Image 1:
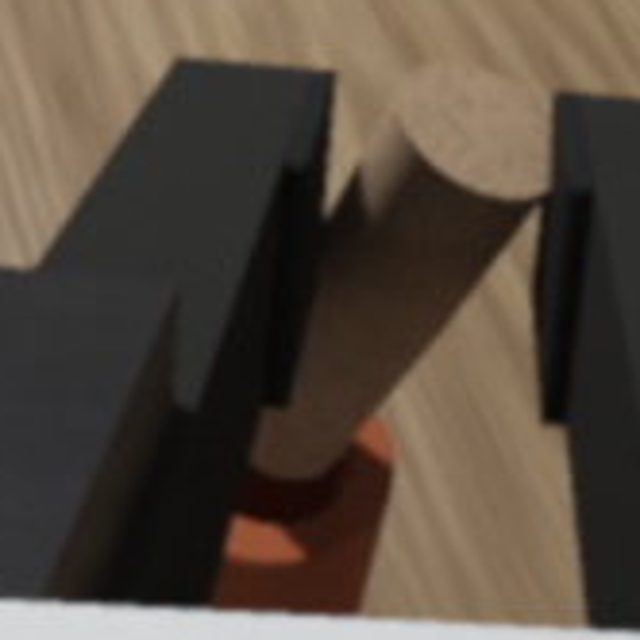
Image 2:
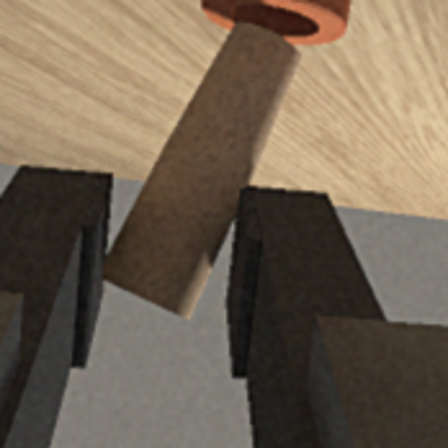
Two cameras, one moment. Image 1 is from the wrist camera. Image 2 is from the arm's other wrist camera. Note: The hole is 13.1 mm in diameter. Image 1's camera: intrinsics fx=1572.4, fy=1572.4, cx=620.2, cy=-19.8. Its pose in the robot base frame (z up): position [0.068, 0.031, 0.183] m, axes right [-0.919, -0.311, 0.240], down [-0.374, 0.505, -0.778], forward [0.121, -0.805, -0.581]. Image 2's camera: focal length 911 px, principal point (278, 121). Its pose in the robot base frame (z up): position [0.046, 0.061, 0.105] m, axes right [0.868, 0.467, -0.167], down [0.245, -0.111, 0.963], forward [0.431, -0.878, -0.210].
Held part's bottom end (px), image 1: (285, 425)
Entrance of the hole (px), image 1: (277, 458)
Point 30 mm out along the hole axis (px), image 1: (323, 217)
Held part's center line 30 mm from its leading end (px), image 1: (434, 200)
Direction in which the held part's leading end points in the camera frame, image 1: [-0.49, 0.71, 0.51]
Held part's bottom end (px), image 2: (267, 41)
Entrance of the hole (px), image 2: (273, 21)
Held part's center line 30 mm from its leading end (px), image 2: (171, 239)
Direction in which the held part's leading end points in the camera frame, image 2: [0.42, -0.88, 0.21]
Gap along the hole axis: 2.5 mm
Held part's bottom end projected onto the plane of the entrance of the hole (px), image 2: (270, 24)
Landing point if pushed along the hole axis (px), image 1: (282, 442)

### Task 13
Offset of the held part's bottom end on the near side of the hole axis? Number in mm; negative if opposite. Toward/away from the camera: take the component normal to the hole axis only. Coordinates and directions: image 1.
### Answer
-1.6

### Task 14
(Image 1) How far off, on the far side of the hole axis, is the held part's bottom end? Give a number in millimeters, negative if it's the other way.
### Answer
1.6

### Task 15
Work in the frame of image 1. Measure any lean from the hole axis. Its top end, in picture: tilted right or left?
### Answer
right

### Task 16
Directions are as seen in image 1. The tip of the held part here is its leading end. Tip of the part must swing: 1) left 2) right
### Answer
2

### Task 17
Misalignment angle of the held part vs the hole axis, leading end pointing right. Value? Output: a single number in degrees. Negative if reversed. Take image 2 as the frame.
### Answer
15
